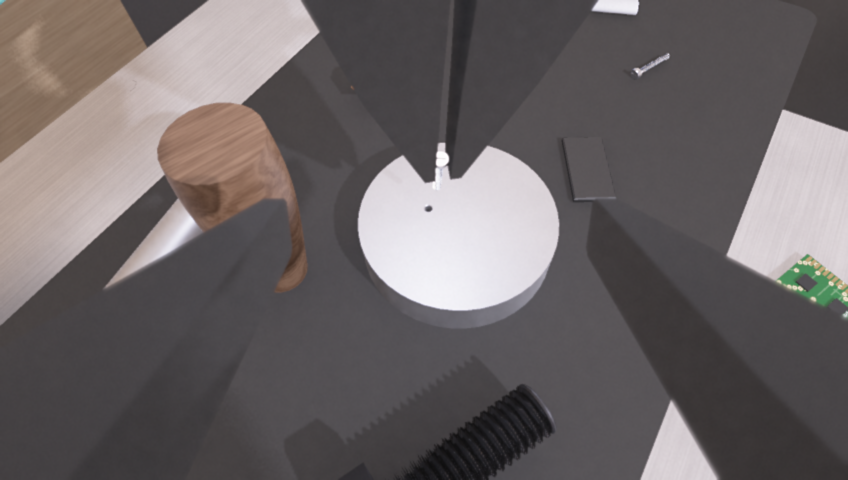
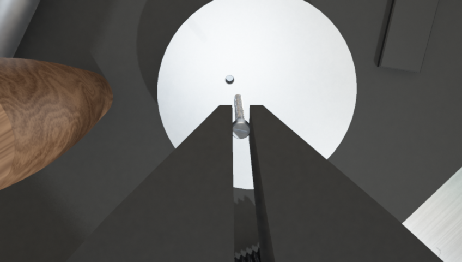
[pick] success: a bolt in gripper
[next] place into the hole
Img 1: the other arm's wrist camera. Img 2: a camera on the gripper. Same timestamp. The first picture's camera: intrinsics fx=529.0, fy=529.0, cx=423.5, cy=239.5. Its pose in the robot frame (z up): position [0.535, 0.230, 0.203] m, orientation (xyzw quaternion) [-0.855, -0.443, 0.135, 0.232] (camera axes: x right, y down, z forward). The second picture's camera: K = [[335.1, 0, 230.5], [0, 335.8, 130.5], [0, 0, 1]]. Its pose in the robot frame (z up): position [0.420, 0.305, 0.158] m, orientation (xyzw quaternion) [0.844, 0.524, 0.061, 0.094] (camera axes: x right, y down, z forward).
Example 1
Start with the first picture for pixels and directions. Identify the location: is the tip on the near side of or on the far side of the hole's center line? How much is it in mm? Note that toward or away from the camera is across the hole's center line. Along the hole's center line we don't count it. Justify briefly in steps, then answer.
Tip at (436, 187), hole at (428, 208)
Gap along the axis ≈ 20.5 mm
Pushed straight in, it lands at (437, 216)
Its miss has a component of 8.4 px to the near side
Scale that way ≈ 1.98 px/mm
Offset = 8.4 / 1.98 = 4.2 mm
So: Near side, 4.2 mm

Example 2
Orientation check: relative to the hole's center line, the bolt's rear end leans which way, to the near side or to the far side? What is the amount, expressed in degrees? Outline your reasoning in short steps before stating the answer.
Tip at (436, 187)
20 mm back along its center line: (439, 165)
If it were straight, that would be at (436, 152)
The difference has a component of 11.4 px to the near side
At about 2.22 px/mm, that's 11.4 / 2.22 = 5.1 mm
Its rear end leans asin(5.1 / 20) = 15° that way, so its tip points to the far side
So: Near side, 15 degrees
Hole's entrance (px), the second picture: (229, 79)
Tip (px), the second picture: (238, 97)
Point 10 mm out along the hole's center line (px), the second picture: (229, 81)
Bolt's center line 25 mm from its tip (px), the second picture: (240, 130)
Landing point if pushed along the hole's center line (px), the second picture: (236, 91)
